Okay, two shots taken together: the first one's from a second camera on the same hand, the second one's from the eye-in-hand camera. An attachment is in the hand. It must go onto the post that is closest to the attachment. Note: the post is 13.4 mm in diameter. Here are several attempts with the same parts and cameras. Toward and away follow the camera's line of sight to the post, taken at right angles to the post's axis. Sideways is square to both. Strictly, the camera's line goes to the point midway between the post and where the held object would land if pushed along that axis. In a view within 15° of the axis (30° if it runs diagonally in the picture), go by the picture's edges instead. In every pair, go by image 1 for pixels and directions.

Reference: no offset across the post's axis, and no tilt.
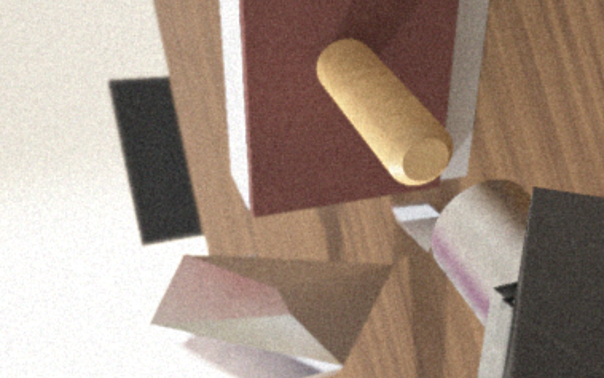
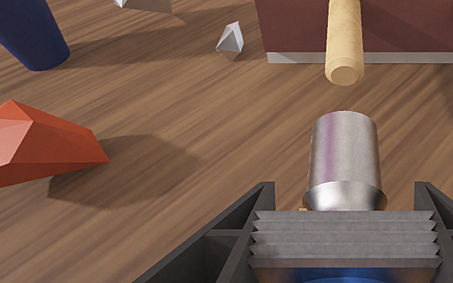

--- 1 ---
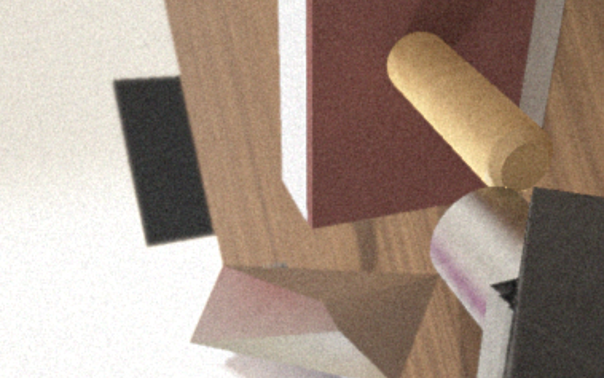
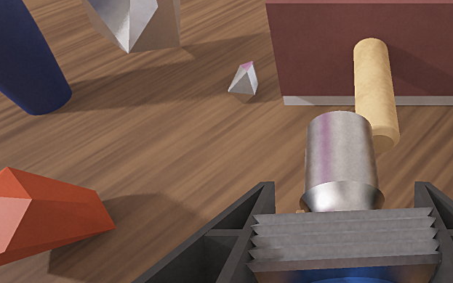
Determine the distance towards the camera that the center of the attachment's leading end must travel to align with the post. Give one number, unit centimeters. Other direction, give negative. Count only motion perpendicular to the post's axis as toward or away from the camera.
+0.41
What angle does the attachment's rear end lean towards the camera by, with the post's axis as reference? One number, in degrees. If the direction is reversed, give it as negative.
+1.8
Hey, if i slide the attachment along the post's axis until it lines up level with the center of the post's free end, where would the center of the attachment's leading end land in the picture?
x=479, y=232

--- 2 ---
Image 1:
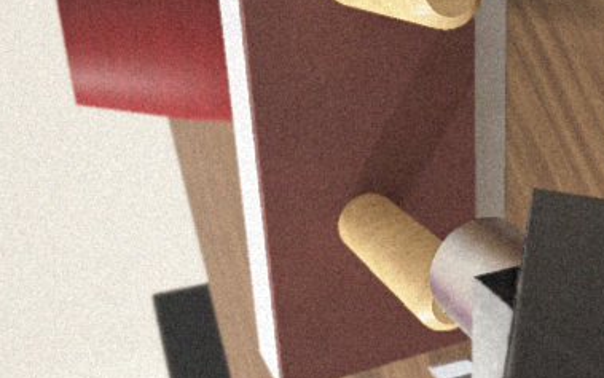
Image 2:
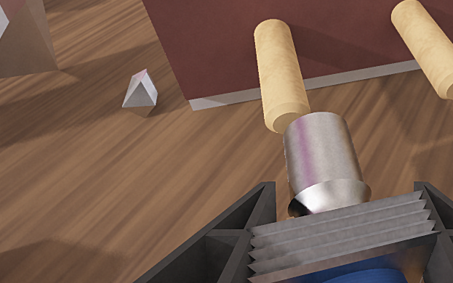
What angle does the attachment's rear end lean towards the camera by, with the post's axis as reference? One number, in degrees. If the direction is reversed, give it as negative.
-1.3
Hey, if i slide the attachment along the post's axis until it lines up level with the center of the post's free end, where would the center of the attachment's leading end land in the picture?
x=471, y=261

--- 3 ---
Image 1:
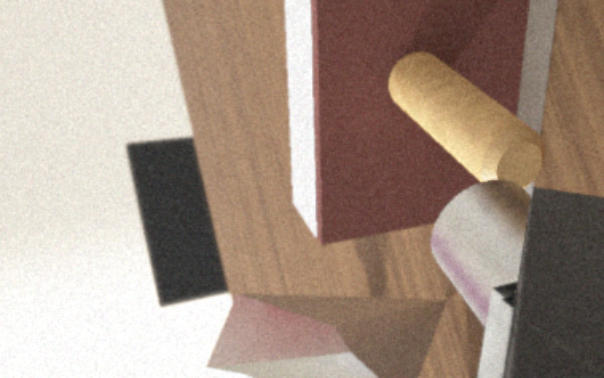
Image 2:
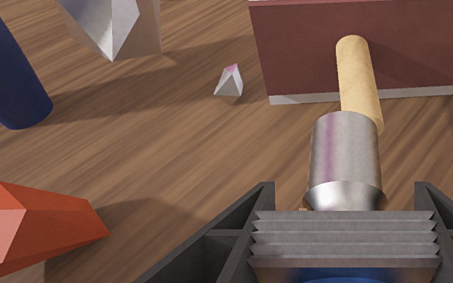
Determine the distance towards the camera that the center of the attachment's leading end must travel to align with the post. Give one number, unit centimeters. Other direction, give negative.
-0.23
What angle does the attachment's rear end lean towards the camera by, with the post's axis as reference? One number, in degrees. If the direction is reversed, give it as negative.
-3.2
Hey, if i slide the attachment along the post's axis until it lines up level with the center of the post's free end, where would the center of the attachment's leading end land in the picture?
x=465, y=209

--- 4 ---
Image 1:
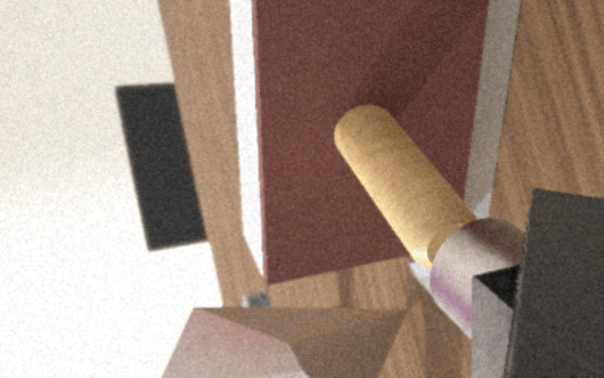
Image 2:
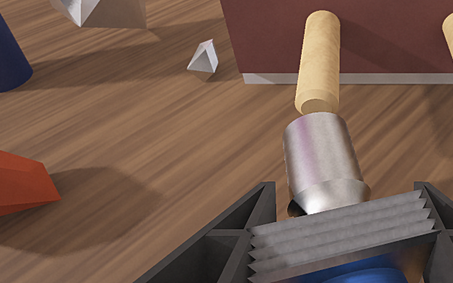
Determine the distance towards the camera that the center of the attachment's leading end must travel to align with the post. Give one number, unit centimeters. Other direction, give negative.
+0.10
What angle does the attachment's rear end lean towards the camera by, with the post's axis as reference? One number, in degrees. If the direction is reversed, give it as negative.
+11.2
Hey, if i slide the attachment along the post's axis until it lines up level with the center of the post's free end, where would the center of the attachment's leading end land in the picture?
x=460, y=243
